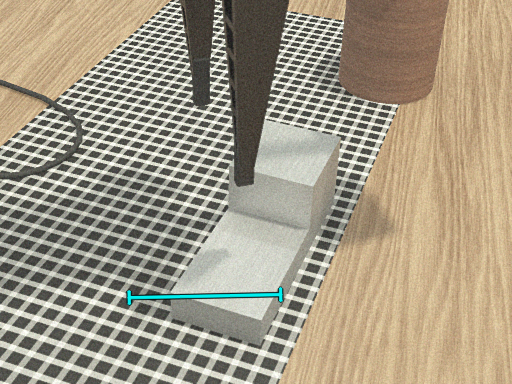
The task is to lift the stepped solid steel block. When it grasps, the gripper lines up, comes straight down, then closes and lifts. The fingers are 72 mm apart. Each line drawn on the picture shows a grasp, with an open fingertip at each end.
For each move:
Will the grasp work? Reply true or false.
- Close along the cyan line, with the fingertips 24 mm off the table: false
